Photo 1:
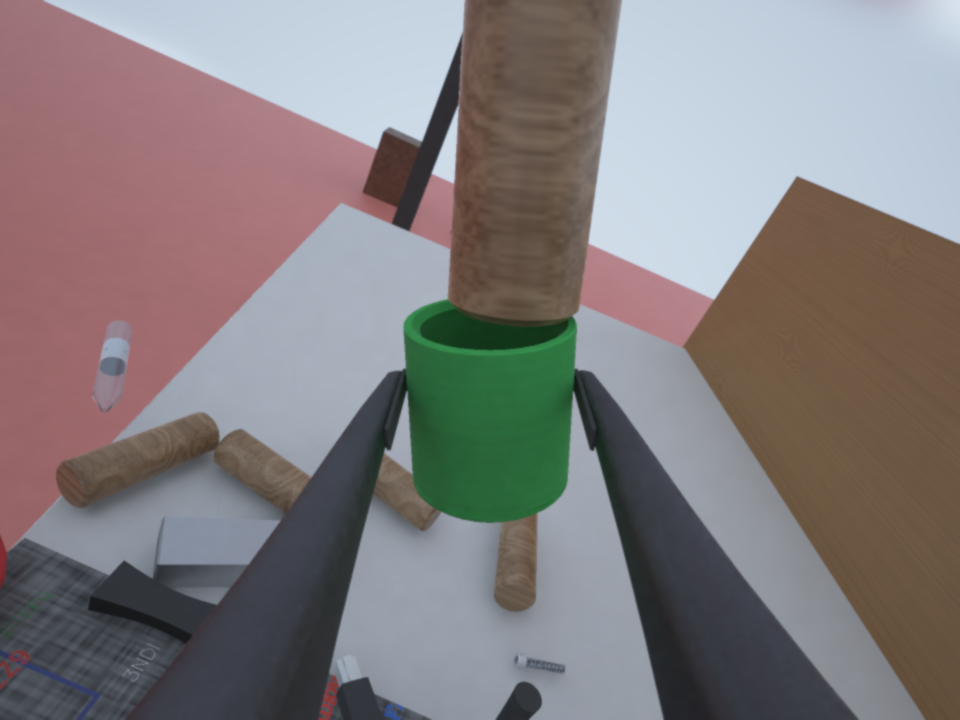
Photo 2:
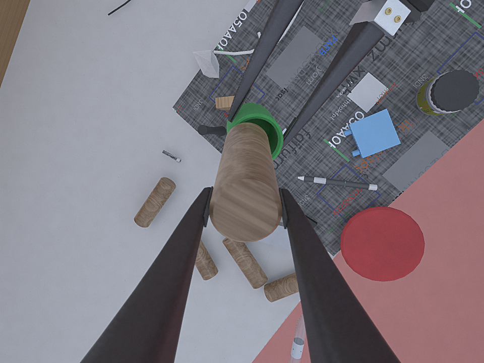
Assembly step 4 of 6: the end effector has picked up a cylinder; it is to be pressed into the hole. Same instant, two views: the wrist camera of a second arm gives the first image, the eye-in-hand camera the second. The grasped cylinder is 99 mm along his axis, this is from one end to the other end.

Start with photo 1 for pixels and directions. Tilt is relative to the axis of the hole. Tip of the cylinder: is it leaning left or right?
Left.
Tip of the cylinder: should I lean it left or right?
Right.
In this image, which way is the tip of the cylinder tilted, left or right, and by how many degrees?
Left, 5 degrees
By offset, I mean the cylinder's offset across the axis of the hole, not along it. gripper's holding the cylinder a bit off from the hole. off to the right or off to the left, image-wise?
to the right
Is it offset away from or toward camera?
Away
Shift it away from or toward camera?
Toward
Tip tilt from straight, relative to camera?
3° toward the camera.
